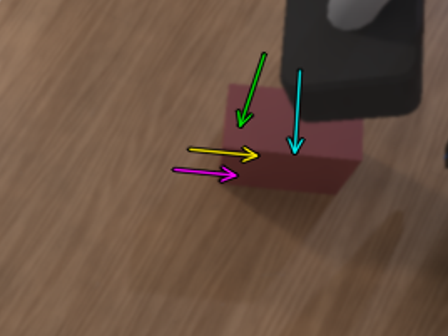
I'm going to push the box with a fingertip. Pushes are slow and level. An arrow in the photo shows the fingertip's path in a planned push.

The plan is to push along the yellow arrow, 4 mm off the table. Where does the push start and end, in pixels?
From (189, 149) to (256, 155)

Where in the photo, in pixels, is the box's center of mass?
(286, 142)

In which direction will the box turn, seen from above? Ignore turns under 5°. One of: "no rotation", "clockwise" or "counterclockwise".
no rotation
